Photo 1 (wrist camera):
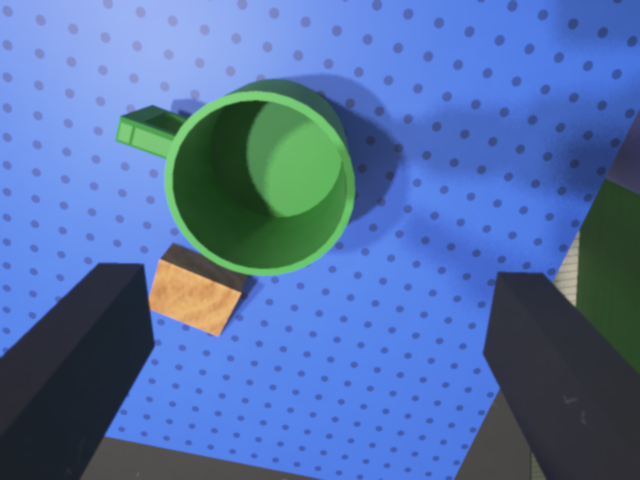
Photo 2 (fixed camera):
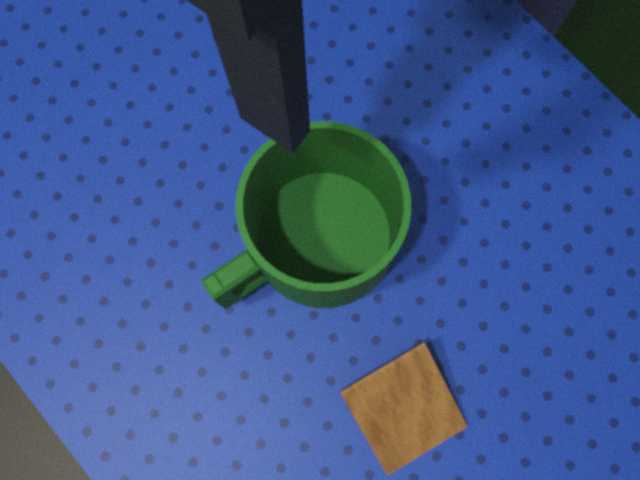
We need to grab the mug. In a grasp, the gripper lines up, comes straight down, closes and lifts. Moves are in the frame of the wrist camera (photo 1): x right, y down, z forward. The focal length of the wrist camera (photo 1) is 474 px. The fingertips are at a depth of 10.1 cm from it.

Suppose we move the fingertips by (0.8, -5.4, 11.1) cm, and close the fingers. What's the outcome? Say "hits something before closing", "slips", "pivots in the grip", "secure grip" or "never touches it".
secure grip
